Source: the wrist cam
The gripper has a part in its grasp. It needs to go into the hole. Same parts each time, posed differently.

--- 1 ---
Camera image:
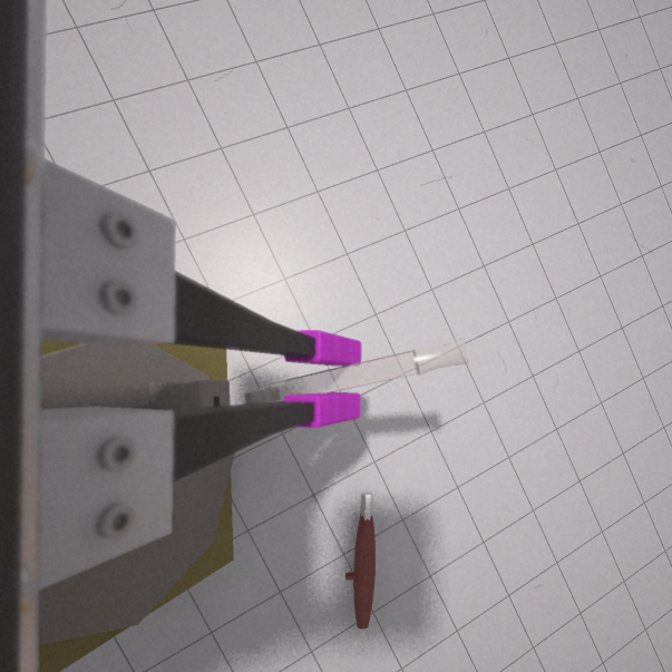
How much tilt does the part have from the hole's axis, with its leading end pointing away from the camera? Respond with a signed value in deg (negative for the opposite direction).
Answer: -4

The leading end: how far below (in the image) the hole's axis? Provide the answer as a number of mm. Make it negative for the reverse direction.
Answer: -1

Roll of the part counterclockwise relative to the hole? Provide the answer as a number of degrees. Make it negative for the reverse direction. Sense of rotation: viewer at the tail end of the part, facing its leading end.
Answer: 0
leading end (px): [247, 399]
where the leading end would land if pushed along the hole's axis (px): [221, 400]

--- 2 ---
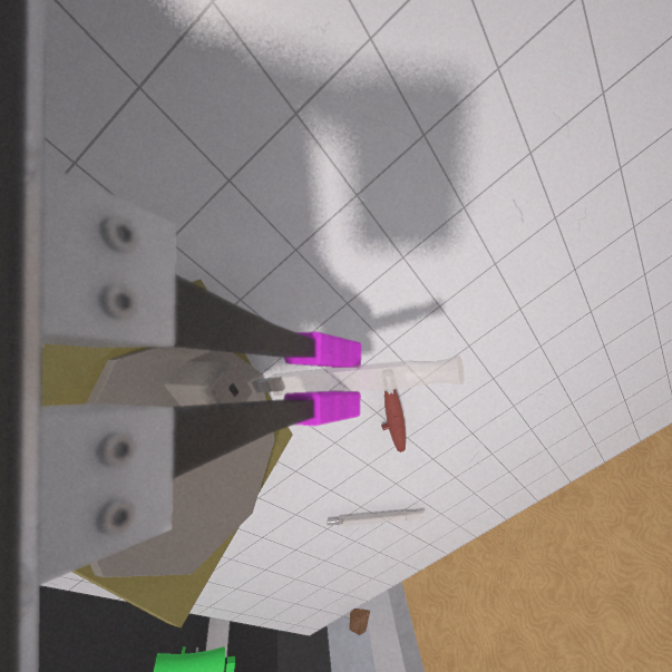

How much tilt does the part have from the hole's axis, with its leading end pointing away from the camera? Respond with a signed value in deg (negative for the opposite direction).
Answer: 5

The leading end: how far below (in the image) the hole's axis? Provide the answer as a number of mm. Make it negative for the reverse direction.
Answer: -2

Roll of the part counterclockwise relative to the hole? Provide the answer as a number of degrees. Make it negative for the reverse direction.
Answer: -14
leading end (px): [256, 386]
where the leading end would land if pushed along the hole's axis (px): [238, 385]

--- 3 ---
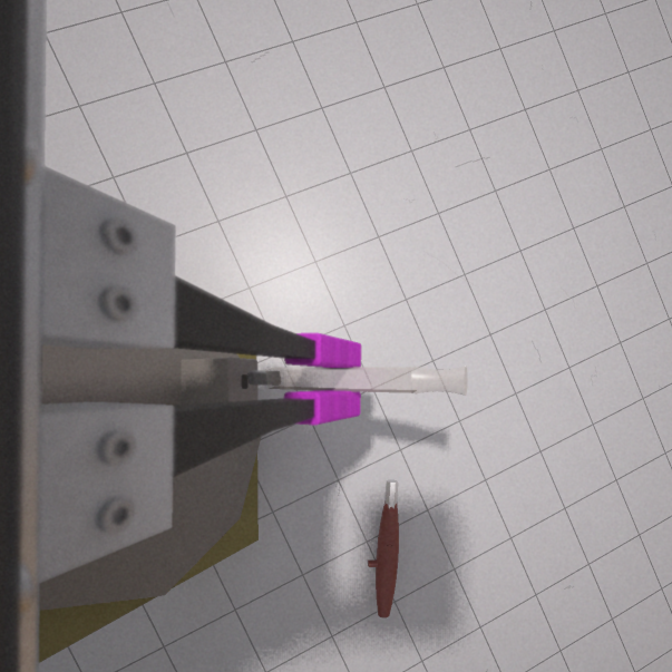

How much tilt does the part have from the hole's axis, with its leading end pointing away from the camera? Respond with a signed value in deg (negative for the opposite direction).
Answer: -3

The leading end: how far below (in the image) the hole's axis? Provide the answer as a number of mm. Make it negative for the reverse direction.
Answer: -1

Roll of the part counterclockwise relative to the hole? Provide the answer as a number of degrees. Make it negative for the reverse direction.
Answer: 12
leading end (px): [250, 377]
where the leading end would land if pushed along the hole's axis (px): [250, 377]

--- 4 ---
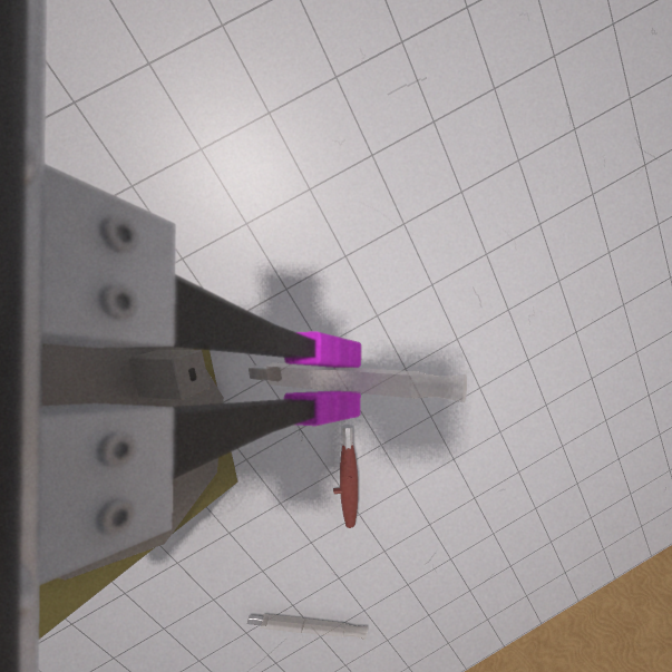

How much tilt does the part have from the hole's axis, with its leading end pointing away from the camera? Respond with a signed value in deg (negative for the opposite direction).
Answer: 0

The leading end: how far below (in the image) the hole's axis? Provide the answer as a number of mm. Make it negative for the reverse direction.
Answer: -2

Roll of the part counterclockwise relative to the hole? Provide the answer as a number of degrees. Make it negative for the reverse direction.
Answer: 2
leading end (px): [251, 372]
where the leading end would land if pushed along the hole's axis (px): [191, 370]

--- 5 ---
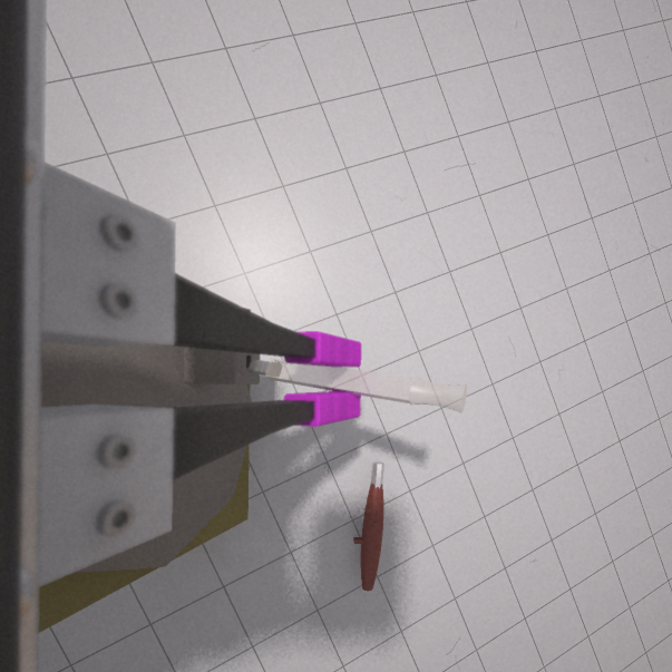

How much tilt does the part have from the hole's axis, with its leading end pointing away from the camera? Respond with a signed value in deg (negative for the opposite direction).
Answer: 4

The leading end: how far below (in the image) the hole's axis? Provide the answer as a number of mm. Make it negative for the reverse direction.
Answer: 1
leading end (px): [251, 366]
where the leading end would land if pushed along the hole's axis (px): [244, 366]

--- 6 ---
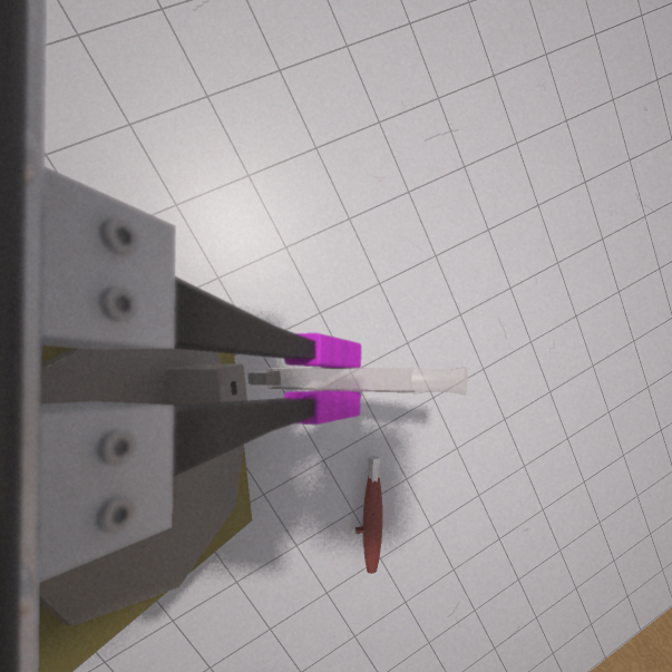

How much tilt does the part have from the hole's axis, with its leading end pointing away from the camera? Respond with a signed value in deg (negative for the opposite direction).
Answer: 4

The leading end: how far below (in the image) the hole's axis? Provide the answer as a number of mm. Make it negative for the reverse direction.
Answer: -3
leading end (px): [250, 377]
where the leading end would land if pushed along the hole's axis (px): [236, 377]

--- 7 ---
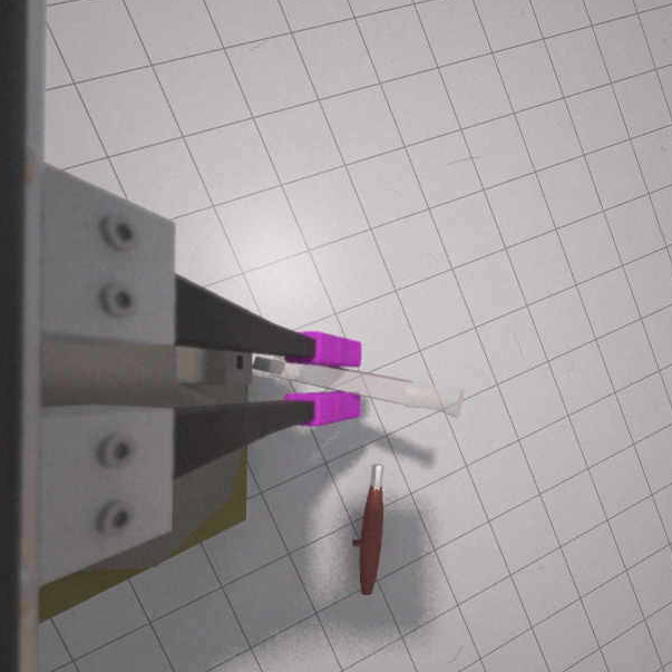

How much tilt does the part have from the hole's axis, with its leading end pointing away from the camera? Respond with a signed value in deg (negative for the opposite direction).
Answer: 5

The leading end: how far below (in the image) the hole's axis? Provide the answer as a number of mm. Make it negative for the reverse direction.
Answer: 0
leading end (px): [256, 362]
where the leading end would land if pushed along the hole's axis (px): [244, 362]

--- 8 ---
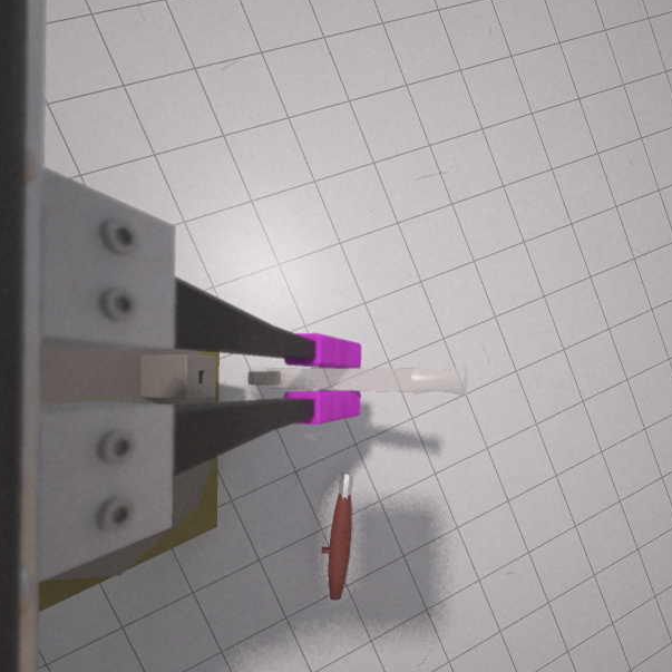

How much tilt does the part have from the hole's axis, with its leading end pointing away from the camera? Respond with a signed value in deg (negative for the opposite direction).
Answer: 0

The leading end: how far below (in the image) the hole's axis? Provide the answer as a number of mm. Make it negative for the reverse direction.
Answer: 0

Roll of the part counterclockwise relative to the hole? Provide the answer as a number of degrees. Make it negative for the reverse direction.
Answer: 0
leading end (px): [250, 377]
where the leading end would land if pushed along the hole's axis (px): [202, 377]
